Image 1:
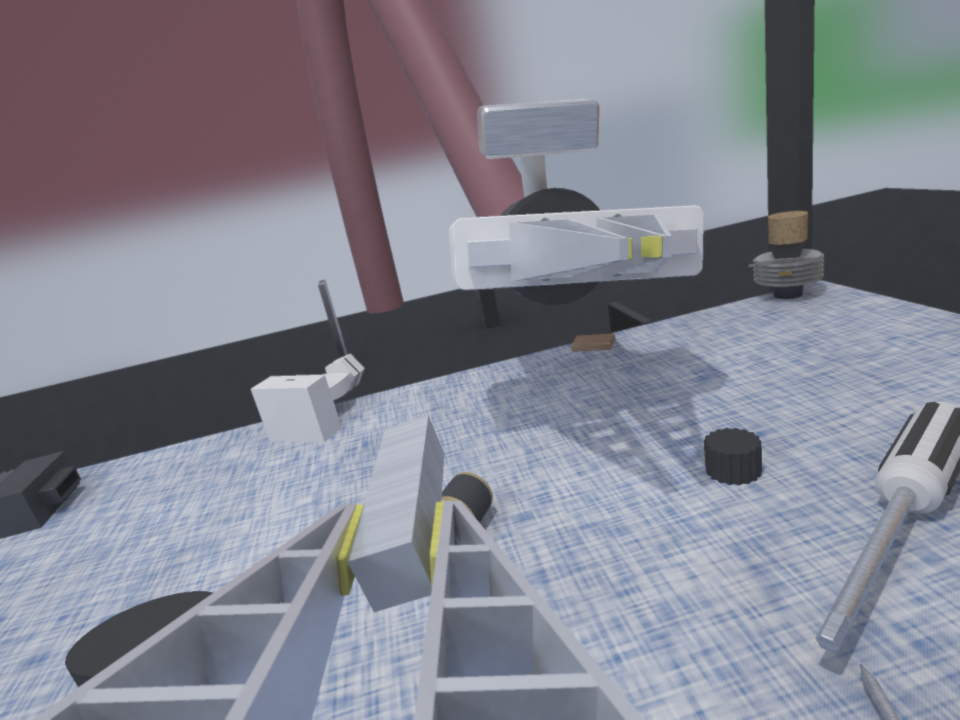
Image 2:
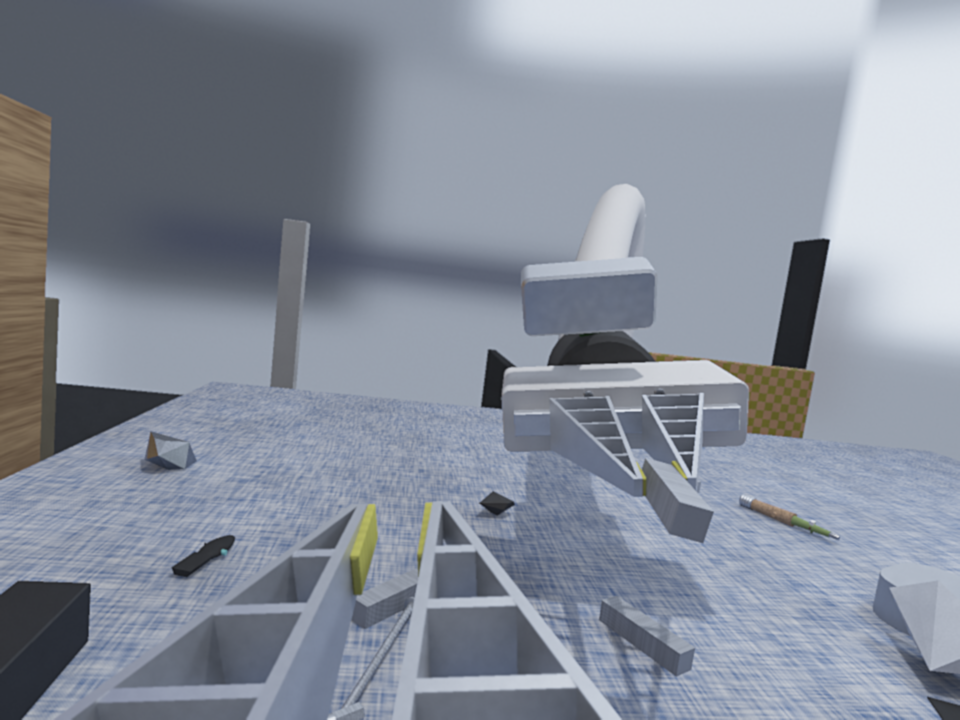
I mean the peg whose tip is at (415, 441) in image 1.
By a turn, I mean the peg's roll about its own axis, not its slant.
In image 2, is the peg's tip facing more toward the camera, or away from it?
Toward

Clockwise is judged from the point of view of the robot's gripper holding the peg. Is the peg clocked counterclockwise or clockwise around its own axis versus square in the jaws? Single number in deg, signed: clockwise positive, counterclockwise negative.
-18

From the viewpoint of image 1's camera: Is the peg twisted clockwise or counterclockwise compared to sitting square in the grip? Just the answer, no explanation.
Counterclockwise
